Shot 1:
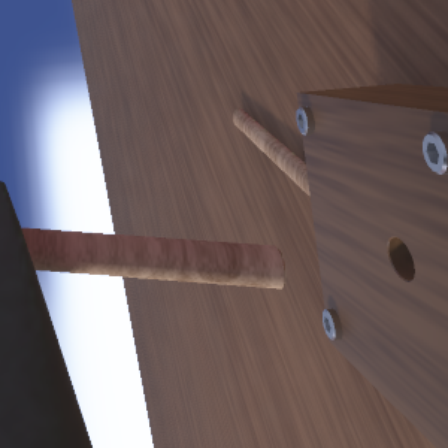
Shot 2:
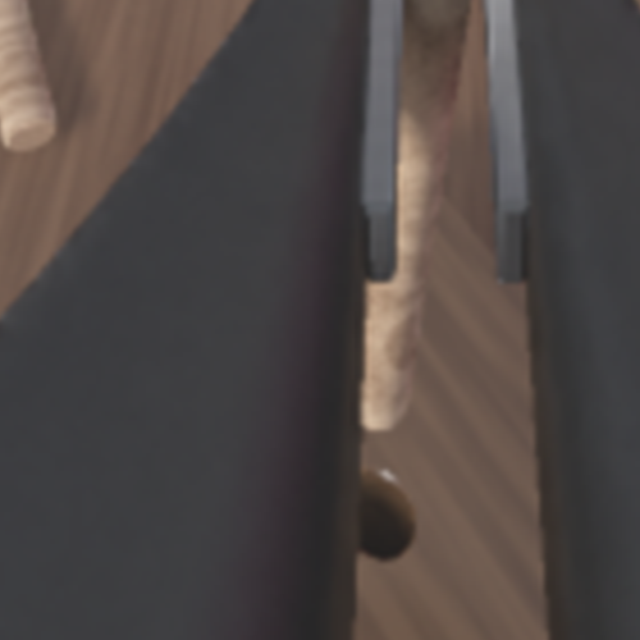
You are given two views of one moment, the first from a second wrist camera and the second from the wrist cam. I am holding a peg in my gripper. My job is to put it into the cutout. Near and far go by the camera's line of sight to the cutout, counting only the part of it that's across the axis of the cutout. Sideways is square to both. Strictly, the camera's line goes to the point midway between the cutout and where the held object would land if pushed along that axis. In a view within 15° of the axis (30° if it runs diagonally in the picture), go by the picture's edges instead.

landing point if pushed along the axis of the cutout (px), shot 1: (402, 258)
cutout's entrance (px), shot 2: (377, 513)
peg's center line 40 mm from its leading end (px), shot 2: (430, 25)

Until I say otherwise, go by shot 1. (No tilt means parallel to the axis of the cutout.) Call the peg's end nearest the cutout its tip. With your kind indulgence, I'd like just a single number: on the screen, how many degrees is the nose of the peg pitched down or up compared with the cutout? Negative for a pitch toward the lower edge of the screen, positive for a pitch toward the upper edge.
-8°

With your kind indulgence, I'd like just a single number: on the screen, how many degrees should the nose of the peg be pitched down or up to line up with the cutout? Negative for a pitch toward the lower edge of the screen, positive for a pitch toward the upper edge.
+8°
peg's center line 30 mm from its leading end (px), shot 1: (91, 253)
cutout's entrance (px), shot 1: (400, 258)

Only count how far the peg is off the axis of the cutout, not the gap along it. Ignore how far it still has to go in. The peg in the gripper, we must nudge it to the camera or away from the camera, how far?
Away from the camera, 0.9 mm.
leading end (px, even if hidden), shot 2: (378, 393)
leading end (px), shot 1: (280, 267)
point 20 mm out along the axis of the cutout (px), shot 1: (272, 267)

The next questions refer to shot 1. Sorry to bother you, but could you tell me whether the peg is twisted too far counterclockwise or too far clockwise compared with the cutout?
Clockwise
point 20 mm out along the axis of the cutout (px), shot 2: (369, 380)
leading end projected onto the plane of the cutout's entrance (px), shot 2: (384, 520)

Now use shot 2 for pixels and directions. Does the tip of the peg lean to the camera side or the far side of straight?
It leans to the camera side, by 4°.

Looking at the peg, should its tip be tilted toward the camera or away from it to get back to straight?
away
